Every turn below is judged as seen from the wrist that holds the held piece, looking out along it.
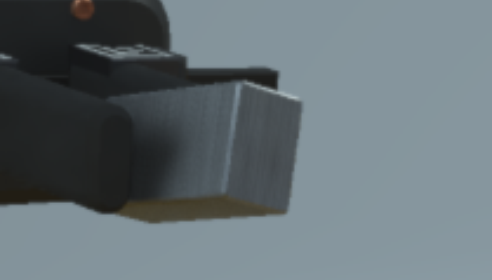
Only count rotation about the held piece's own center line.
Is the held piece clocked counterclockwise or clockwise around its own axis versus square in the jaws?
counterclockwise
